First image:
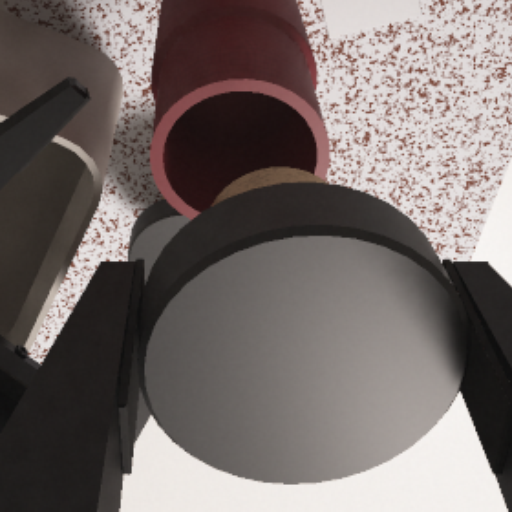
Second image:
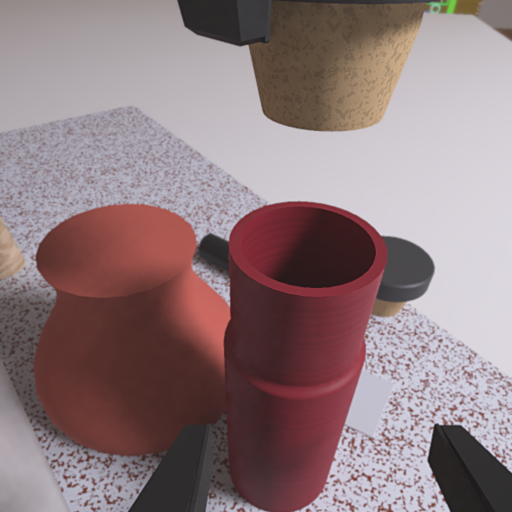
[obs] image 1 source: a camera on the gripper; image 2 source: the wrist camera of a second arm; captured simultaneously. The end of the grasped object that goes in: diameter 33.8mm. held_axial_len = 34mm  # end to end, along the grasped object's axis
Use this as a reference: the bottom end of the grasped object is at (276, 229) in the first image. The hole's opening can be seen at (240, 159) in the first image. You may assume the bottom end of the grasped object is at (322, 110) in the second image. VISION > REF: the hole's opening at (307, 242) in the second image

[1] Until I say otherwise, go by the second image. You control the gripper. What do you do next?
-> Tilt the grasped object's back end 2° to the right and 4° toward the viewer, pivoting on its leading end. Shift the grasped object 0.6 mm to the right and 6.9 mm toward the viewer. Then slide it straight in.
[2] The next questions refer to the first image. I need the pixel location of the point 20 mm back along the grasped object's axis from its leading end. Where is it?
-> (291, 302)
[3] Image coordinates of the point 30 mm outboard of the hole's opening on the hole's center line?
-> (247, 248)
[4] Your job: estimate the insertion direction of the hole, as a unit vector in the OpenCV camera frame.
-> [0.00, -0.45, 0.89]
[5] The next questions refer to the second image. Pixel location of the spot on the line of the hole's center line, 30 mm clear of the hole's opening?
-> (323, 124)
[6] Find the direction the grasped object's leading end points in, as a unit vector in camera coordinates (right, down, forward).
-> [-0.01, 0.76, 0.66]
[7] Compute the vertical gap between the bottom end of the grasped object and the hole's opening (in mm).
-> 30.1
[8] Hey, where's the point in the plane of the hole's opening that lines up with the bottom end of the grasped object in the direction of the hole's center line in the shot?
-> (307, 227)
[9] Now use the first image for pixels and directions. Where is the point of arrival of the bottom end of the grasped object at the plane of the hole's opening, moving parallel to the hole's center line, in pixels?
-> (264, 141)
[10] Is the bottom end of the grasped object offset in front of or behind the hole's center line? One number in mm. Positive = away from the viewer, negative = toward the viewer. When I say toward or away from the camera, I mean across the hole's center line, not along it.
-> -3.9
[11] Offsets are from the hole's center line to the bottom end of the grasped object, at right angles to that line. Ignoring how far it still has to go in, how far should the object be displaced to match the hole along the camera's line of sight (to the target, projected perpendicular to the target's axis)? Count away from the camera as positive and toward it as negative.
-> +3.9 mm
